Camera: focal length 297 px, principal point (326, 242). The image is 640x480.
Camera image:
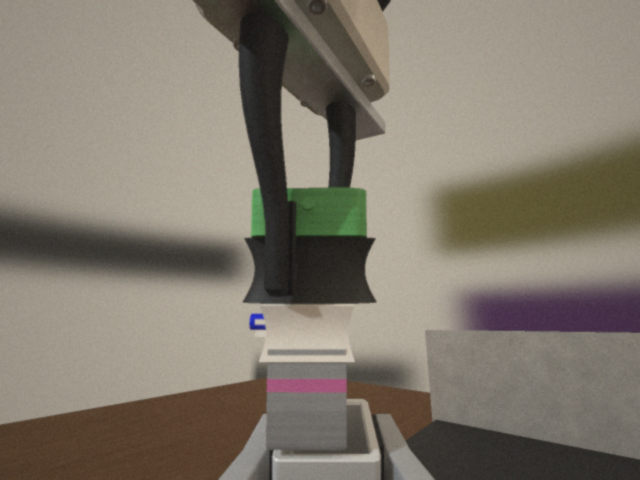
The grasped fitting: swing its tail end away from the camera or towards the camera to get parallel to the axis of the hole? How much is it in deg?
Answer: Towards, 8 degrees

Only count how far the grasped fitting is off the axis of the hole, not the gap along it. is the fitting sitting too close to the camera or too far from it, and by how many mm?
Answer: too close to the camera, 4.3 mm

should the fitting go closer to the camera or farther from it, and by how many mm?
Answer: farther from the camera, 4.3 mm

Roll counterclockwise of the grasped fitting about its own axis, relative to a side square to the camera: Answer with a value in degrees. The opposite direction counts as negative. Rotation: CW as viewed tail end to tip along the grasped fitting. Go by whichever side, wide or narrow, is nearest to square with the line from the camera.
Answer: -3

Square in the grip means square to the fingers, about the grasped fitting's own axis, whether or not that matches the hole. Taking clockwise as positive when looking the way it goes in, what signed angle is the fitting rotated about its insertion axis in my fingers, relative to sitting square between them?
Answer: -30°

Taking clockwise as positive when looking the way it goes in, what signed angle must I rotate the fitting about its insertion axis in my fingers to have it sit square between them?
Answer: 30°

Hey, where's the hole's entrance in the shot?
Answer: (326, 424)

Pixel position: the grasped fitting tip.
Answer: (308, 429)

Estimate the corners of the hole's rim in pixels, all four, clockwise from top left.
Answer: (293, 402), (359, 402), (369, 452), (283, 452)

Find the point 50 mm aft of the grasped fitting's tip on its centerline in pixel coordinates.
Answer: (309, 252)

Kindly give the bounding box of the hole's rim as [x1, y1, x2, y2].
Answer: [283, 402, 369, 452]

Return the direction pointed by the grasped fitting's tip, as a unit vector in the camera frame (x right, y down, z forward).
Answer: [0.00, 0.99, -0.10]

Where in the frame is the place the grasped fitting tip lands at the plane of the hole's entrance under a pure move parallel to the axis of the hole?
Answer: (308, 434)

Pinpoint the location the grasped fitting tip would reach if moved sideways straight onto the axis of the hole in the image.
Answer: (326, 419)

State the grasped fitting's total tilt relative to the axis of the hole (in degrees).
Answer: 8 degrees
